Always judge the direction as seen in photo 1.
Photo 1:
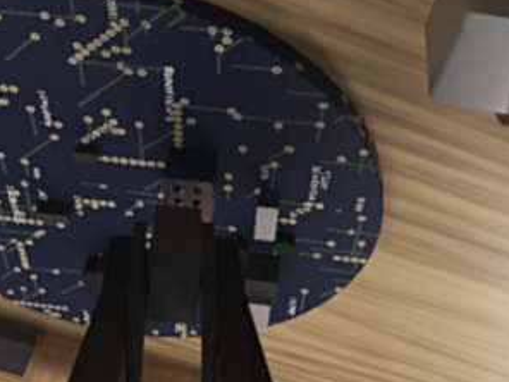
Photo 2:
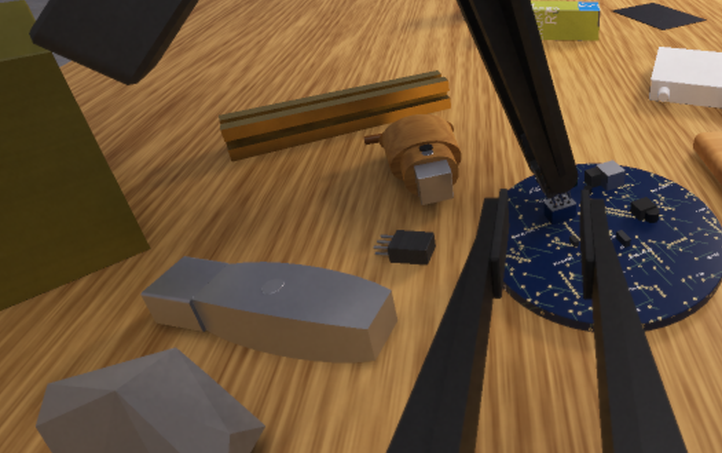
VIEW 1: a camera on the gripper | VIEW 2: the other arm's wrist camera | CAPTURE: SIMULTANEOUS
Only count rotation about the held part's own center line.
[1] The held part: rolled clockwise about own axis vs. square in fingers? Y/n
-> yes
